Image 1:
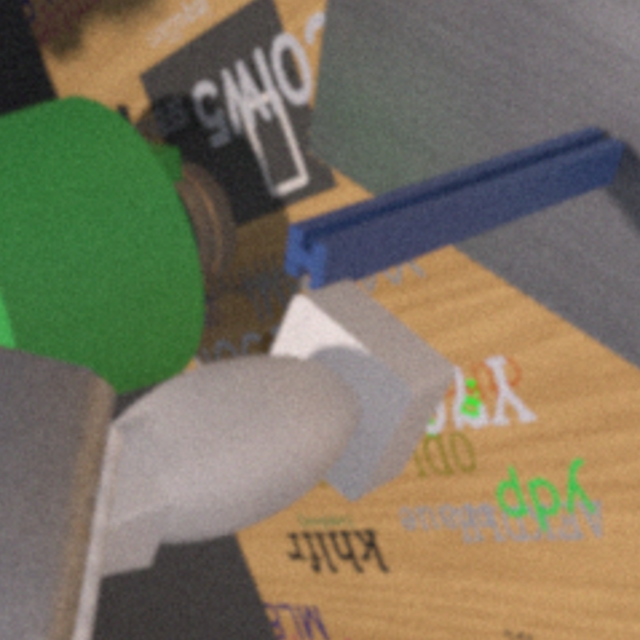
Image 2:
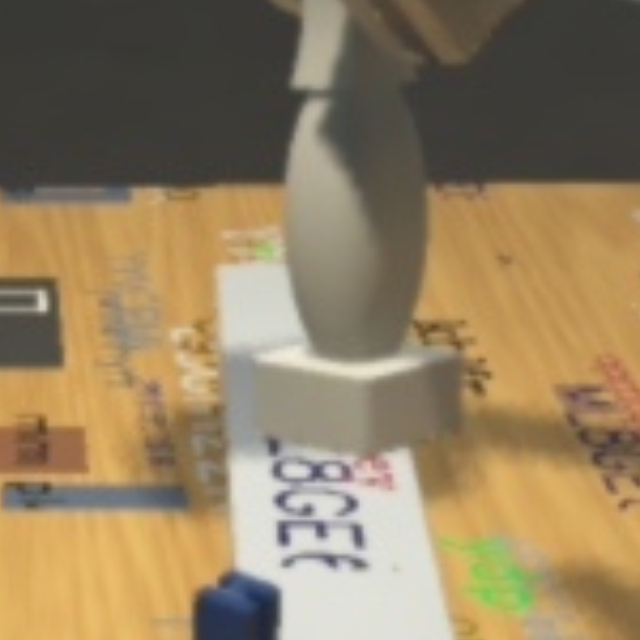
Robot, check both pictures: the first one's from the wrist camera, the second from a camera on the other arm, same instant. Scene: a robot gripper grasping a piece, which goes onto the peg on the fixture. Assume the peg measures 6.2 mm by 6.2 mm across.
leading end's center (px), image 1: (373, 380)
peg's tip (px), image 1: (300, 261)
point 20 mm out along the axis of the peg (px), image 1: (159, 311)
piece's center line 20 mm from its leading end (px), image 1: (246, 437)
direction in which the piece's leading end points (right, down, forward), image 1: [0.53, -0.39, 0.76]
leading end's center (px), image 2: (357, 432)
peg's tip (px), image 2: (238, 583)
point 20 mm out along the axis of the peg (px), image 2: (246, 395)
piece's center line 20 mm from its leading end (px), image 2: (356, 239)
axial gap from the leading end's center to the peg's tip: 8.8 mm
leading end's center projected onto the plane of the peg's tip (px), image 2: (352, 509)
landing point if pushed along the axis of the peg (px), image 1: (429, 354)
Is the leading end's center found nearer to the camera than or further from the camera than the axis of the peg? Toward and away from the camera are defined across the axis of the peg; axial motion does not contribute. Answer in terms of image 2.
further
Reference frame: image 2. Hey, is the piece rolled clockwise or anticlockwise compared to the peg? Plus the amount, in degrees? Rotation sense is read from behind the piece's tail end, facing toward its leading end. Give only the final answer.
clockwise, 9°
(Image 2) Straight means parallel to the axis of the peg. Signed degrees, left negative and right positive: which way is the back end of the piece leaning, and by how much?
-4°
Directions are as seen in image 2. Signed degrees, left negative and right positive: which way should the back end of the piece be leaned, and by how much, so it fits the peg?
+4°
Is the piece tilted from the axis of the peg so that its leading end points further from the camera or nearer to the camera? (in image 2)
nearer
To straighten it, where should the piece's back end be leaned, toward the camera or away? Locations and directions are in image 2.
It should be leaned toward the camera.
